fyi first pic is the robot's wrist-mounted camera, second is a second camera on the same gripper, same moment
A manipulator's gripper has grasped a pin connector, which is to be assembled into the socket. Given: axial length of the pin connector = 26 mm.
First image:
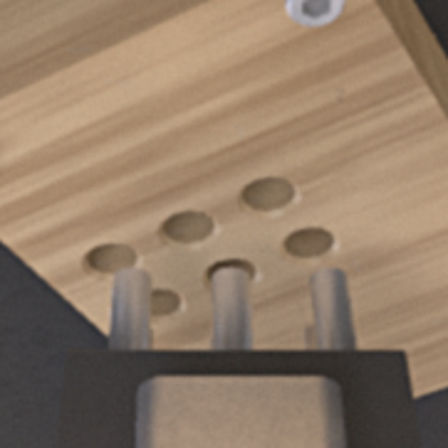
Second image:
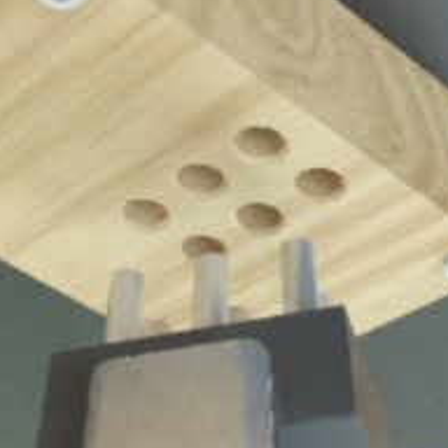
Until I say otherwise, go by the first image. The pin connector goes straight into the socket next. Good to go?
No. Tilt the pin connector's rear end 3° right and 3° towards the camera, pivoting on its leading end. Twist it 30° counterclockwise, as seen from its rear end. Shift the pin connector 0.18 cm left and 0.40 cm away from the camera. Then slide it straight in.

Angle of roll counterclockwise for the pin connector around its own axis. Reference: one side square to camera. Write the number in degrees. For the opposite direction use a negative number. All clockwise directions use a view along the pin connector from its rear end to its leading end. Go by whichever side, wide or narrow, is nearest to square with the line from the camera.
-2
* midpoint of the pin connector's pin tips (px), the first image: (229, 306)
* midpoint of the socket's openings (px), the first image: (211, 254)
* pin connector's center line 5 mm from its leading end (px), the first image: (230, 342)
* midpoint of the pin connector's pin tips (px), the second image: (223, 290)
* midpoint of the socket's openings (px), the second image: (229, 201)
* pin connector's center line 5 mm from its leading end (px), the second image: (223, 324)
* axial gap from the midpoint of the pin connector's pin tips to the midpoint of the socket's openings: 1.11 cm
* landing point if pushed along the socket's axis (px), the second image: (227, 219)
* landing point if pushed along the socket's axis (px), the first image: (222, 235)
